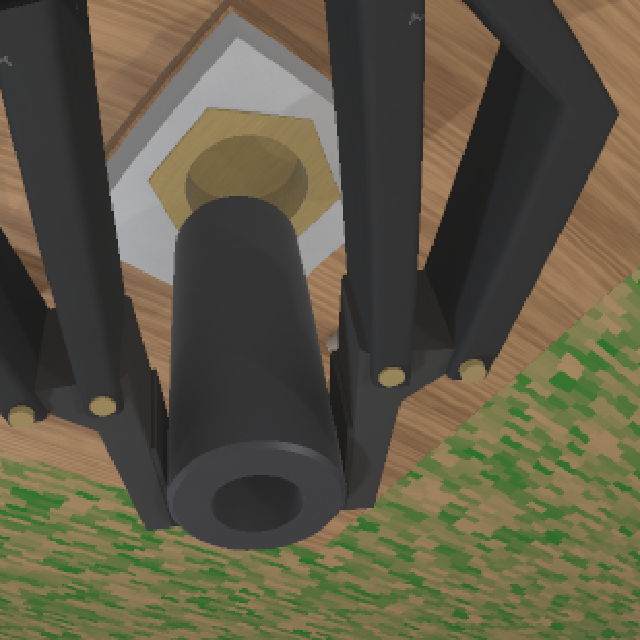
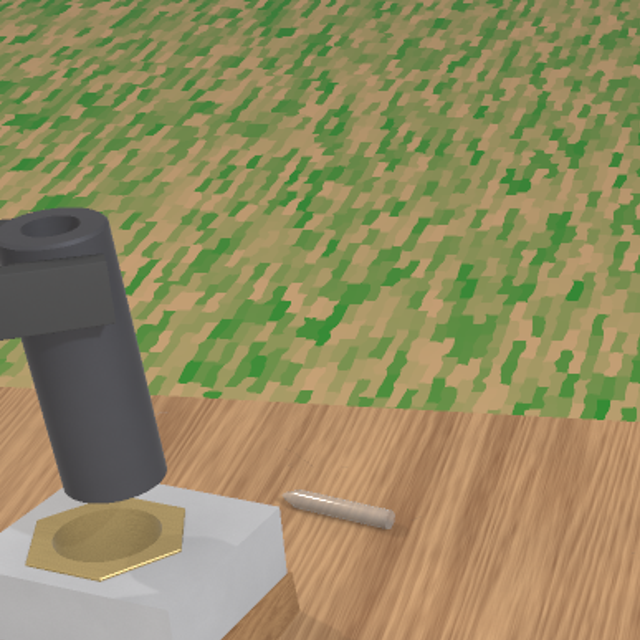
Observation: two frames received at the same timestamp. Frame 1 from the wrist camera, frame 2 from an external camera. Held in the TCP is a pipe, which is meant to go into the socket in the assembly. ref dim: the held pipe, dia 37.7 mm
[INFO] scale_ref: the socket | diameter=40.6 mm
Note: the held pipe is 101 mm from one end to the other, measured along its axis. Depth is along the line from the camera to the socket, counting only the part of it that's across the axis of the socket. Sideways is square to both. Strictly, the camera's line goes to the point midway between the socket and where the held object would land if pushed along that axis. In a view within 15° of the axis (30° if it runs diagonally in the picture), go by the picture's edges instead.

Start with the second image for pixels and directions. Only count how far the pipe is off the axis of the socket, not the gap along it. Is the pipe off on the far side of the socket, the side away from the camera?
No
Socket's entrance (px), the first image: x=246, y=187
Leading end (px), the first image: x=236, y=248
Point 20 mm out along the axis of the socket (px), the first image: x=251, y=218
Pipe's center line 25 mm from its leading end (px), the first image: x=240, y=293
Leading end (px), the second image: x=115, y=477
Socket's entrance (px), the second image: x=107, y=534
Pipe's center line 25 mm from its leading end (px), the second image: x=100, y=419
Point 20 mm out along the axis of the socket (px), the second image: x=99, y=489
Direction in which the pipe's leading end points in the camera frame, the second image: [0.02, 0.85, 0.53]
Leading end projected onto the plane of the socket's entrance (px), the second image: x=126, y=538
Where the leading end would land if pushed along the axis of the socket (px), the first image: x=231, y=204
